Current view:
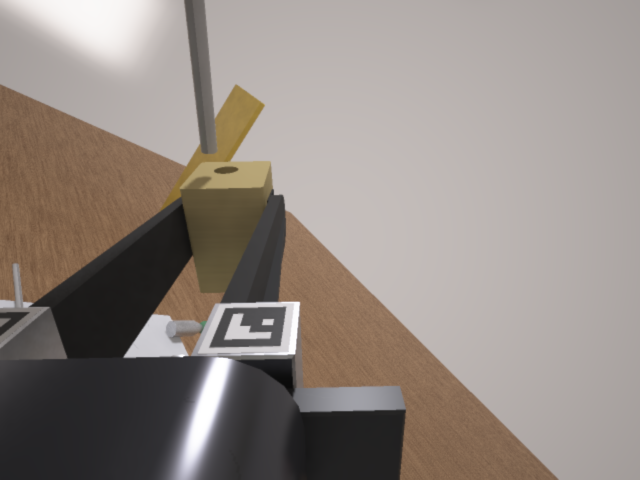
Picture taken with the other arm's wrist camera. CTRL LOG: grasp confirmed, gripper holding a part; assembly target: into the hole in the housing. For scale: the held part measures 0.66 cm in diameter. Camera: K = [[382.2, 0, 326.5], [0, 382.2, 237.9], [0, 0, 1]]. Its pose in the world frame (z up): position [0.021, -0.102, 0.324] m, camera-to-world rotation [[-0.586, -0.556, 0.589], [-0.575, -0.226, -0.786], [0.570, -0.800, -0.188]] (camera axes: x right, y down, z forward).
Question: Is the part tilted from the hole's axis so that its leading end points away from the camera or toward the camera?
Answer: Away
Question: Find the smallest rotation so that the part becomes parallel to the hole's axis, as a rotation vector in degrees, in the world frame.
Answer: [1, 8, -6]
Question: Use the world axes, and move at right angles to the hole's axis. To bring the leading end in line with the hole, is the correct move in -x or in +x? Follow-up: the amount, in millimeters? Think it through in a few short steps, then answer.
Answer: Move right ≈ 5.7 mm, along [-0.34, -0.71, 0.61]
Move away from the camera ≈ 1.3 mm, along [0.91, -0.41, 0.03]
x: 5.7 × -0.34 + 1.3 × 0.91 = -0.8 mm
Answer: -x, 0.8 mm
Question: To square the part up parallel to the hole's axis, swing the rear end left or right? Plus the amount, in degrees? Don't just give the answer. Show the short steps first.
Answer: Leading end at (209, 150)
50 mm back along its center line: (195, 10)
If it were straight, that would be at (187, 9)
The difference has a component of 7.7 px right
At about 3.05 px/mm, that's 7.7 / 3.05 = 2.5 mm
Its rear end leans asin(2.5 / 50) = 3° that way, so its leading end points left
Answer: Left, 3°
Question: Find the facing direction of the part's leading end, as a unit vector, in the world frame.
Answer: [-0.05, -0.59, -0.80]
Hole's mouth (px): (226, 170)
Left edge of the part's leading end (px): (200, 151)
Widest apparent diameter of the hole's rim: 25 px
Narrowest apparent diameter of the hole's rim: 7 px
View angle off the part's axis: 66°
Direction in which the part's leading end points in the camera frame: [-0.09, 0.80, 0.59]
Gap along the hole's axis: 9.1 mm
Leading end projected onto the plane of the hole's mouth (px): (212, 172)
